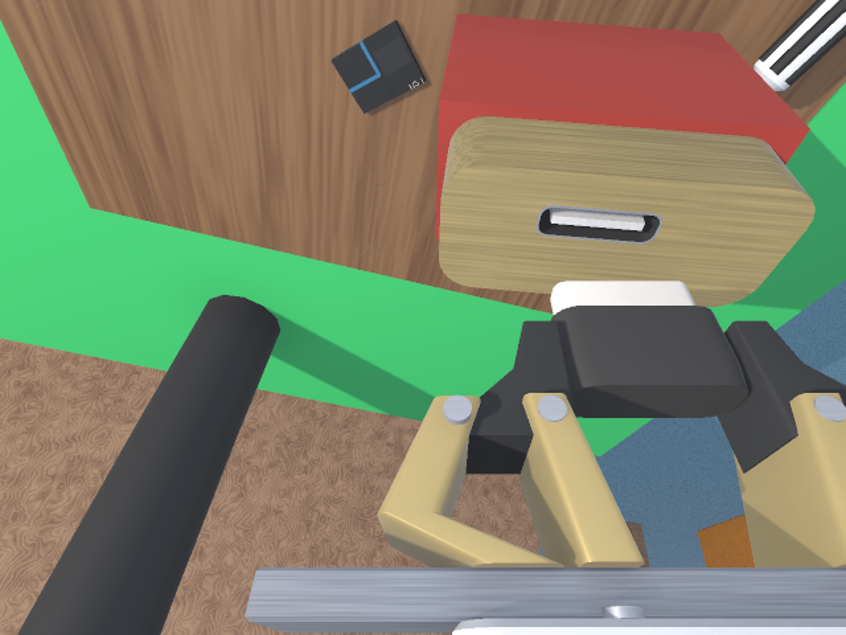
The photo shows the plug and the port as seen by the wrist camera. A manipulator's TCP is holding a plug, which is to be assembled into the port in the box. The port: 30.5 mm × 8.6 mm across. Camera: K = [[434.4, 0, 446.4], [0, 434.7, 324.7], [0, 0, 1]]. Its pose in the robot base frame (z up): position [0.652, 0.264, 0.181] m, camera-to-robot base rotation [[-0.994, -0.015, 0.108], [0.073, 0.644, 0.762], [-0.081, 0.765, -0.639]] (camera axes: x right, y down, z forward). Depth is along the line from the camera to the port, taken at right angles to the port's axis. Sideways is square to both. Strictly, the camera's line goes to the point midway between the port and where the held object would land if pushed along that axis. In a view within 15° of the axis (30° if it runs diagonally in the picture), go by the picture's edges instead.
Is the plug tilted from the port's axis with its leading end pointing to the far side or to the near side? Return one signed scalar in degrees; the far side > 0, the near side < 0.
-2.3

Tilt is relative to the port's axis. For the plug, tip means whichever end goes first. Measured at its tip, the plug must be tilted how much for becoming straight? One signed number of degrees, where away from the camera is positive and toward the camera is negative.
+2.3°

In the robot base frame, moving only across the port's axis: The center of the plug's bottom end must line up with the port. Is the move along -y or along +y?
-y

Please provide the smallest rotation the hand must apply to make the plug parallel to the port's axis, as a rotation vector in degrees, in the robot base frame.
[1, 5, 0]

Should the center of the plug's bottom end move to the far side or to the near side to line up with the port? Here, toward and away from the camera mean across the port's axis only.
near side

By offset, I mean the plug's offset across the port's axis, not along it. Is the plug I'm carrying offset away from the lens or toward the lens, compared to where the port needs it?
It's offset away from the lens.

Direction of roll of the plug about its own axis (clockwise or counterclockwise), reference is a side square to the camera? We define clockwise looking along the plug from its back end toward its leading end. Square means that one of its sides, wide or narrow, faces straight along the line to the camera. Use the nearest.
clockwise

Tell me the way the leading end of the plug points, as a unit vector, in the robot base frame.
[0.08, -0.01, -1.00]

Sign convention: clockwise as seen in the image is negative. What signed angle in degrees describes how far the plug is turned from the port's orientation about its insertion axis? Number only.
2.3

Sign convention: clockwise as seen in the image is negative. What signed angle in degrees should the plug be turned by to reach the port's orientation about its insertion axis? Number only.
-2.3

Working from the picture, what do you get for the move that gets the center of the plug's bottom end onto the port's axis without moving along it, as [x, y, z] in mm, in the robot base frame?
[1.1, -1.1, 0.0]

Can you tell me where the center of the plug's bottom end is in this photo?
(616, 292)

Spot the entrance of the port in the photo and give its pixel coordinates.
(598, 225)

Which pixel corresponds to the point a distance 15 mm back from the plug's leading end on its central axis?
(634, 345)

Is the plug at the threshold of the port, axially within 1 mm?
no

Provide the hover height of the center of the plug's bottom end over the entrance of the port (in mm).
23

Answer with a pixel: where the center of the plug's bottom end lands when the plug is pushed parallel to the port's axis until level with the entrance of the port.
(601, 228)

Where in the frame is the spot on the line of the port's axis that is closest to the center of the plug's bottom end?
(612, 289)

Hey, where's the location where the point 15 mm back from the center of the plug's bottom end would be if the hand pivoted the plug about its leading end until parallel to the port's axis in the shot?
(629, 345)

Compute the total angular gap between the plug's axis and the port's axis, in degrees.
4.6
